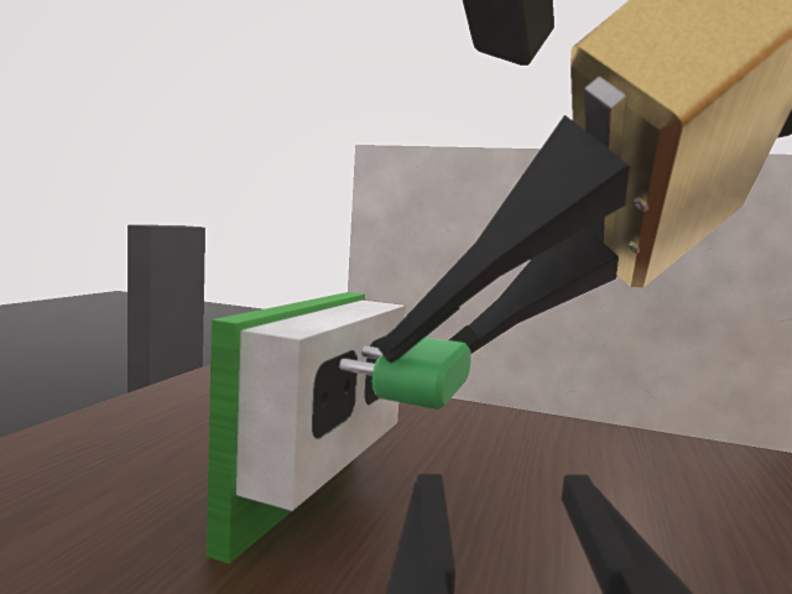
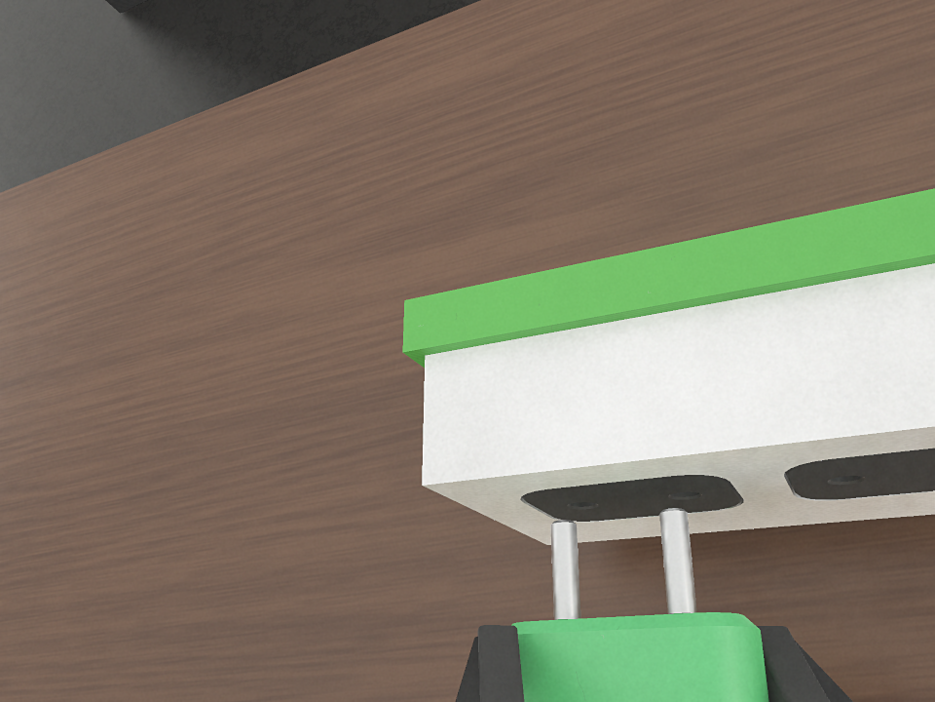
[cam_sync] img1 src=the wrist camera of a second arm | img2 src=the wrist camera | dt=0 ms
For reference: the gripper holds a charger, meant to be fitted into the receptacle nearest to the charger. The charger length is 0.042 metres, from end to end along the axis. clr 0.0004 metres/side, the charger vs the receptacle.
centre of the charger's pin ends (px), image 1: (352, 357)
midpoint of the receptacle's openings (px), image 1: (336, 392)
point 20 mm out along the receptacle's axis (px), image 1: (383, 401)
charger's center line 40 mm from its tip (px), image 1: (452, 374)
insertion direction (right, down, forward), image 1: [-0.93, -0.11, 0.36]
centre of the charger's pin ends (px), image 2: (616, 516)
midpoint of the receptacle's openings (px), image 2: (632, 501)
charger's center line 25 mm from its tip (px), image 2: (627, 678)
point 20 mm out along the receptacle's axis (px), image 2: (640, 615)
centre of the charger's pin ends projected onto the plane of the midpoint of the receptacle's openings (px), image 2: (614, 482)
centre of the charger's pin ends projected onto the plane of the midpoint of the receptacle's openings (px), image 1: (339, 355)
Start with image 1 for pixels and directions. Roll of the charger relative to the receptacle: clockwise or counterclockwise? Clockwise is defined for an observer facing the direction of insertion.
counterclockwise
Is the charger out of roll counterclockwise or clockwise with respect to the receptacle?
counterclockwise
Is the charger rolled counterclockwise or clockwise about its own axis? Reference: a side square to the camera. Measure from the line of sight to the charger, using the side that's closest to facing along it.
counterclockwise
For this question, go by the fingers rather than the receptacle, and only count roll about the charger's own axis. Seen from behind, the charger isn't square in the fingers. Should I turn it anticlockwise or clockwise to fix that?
clockwise
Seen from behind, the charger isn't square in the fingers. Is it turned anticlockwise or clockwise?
anticlockwise
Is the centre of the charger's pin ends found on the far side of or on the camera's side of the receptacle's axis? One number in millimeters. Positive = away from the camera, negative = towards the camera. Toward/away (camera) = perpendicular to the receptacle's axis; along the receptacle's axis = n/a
-3.6
